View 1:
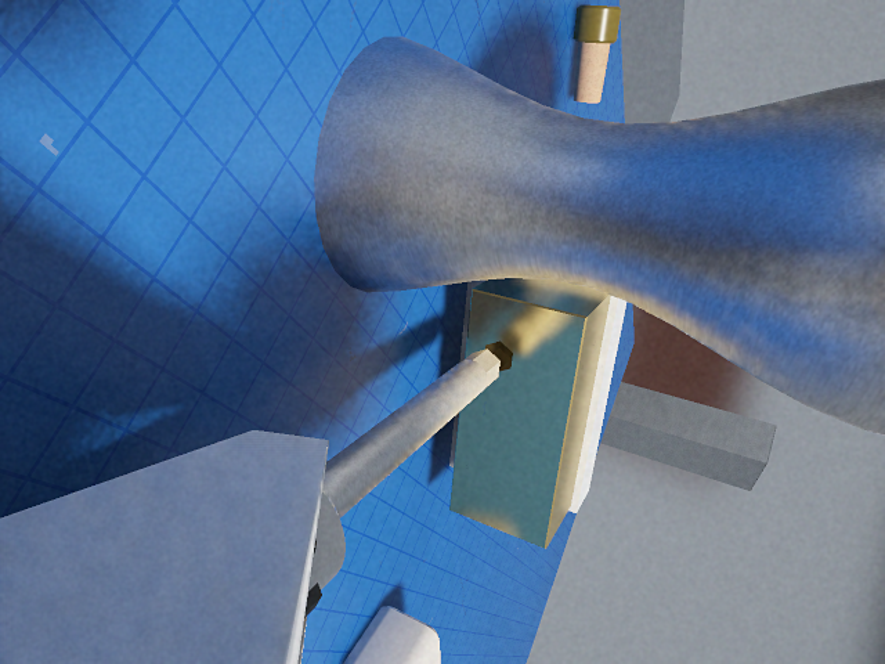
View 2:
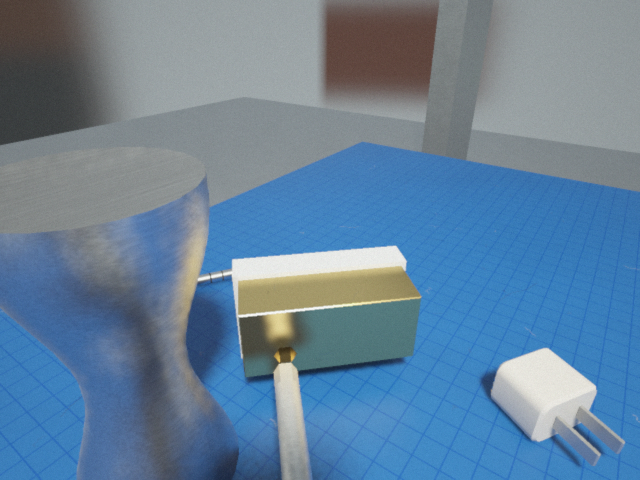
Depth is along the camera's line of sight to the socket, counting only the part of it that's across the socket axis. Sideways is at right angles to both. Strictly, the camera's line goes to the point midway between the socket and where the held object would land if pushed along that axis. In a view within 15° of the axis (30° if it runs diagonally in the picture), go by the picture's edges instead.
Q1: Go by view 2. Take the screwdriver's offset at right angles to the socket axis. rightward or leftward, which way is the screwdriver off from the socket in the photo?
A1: leftward
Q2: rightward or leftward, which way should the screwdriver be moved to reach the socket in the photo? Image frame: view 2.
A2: rightward
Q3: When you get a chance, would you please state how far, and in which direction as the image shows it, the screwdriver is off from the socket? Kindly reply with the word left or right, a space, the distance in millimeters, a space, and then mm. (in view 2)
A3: left 1 mm
